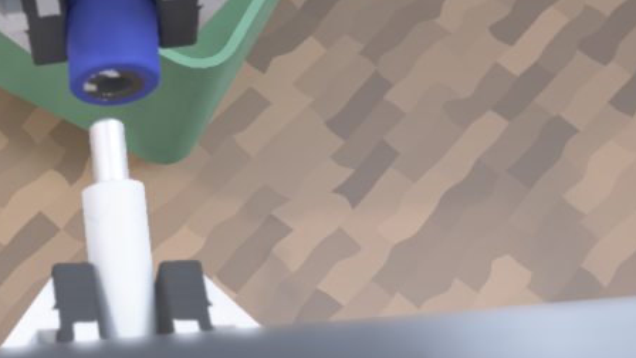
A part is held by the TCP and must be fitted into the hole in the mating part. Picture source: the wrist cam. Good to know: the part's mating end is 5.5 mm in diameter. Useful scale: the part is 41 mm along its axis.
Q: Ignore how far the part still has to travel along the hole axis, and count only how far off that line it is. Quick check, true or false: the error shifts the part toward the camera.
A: True
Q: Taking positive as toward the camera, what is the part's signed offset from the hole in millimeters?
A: +3 mm
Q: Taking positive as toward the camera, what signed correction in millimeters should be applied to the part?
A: -3 mm
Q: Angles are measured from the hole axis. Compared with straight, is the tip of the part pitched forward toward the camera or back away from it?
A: The tip is pitched forward toward the camera.
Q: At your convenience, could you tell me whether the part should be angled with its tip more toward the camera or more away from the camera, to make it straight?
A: Away
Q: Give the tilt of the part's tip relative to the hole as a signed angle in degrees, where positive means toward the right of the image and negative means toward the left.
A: -3.1°
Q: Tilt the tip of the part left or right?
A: Right
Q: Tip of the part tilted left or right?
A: Left
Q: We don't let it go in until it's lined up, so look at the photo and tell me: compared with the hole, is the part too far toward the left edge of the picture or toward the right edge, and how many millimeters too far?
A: Toward the left edge, 2 mm
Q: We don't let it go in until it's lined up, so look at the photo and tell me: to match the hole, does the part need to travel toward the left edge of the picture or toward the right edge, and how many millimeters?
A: Toward the right edge, 2 mm
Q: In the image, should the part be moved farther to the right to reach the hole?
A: Yes
